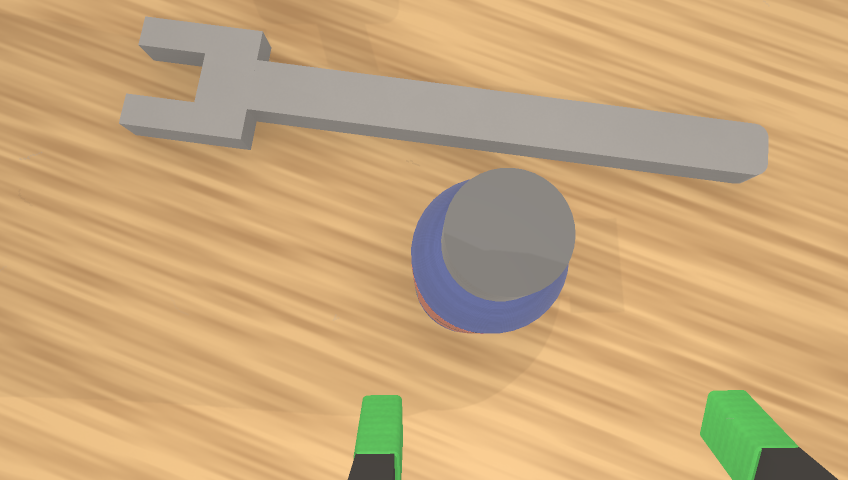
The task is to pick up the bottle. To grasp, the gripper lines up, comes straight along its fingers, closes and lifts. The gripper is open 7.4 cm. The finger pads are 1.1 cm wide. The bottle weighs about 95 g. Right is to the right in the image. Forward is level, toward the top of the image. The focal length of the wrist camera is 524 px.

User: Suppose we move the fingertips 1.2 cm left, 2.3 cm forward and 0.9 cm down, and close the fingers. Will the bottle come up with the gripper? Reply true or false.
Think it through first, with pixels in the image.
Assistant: Open fingertips: [360, 322] and [634, 318]
Their height above the table: 7.4 cm
Way in: clear.
The fingers overlap it by 0.8 cm from their tips.
They meet a corner or a slope.
That's too steep for friction to hold.
Answer: false

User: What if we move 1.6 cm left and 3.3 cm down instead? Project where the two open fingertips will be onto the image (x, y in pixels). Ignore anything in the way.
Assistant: [352, 400] and [593, 397]
